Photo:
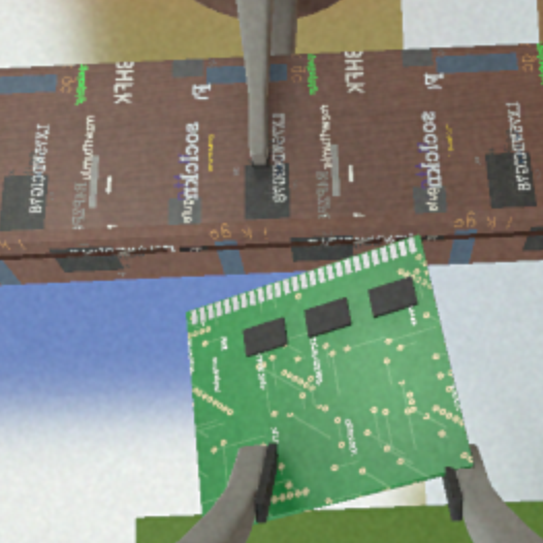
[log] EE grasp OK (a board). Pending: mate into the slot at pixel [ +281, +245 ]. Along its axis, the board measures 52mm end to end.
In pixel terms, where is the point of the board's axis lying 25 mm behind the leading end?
(314, 376)

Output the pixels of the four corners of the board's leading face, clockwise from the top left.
(188, 310), (416, 235), (417, 239), (192, 313)

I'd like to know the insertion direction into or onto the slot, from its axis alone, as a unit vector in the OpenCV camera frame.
[-0.04, -0.95, 0.30]

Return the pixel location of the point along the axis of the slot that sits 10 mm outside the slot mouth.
(281, 278)

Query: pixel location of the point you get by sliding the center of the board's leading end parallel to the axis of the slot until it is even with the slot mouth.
(296, 161)

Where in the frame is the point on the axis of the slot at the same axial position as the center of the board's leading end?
(283, 344)

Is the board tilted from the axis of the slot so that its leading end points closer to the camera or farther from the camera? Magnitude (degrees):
7° farther

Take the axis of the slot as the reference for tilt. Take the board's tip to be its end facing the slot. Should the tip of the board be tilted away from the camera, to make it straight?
No

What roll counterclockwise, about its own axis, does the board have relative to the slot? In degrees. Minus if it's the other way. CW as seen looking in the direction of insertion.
17

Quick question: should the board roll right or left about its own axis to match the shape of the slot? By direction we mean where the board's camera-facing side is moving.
right

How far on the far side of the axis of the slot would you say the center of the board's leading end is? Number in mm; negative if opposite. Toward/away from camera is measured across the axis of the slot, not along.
-34

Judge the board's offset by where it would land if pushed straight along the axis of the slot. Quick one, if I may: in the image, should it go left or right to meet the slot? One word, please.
left

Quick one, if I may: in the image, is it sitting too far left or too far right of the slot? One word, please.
right

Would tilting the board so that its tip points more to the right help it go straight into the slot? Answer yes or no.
yes

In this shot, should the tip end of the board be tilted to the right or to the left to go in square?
It should be tilted to the right.

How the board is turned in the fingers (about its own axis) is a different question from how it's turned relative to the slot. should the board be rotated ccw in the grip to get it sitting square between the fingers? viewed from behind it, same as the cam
no

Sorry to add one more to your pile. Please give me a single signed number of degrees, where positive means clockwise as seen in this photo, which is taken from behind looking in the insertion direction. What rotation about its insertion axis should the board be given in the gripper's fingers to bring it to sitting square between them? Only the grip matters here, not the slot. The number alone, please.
17
